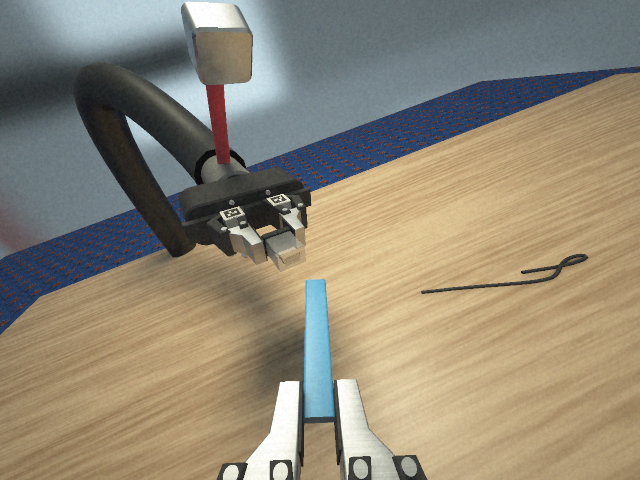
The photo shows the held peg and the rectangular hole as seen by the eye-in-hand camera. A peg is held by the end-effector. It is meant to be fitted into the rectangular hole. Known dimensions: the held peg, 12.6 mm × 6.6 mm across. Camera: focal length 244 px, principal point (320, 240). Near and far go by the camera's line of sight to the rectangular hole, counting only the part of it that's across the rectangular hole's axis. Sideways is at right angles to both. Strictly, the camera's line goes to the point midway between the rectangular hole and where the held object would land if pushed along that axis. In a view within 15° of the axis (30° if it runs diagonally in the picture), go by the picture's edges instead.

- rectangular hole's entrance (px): (292, 259)
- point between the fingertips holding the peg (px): (318, 390)
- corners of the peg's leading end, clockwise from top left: (305, 279), (325, 279), (325, 286), (306, 286)
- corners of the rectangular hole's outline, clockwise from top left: (283, 258), (300, 252), (300, 259), (284, 266)
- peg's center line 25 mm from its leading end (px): (316, 316)
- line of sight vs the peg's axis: 46°
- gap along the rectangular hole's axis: 28.7 mm
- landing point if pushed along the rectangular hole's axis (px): (295, 258)
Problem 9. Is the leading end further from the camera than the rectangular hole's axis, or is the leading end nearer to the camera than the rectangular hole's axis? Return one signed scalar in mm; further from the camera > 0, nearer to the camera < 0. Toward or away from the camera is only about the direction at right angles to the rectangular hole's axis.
1.0
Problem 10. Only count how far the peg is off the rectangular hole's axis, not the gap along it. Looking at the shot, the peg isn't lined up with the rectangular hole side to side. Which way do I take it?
Left
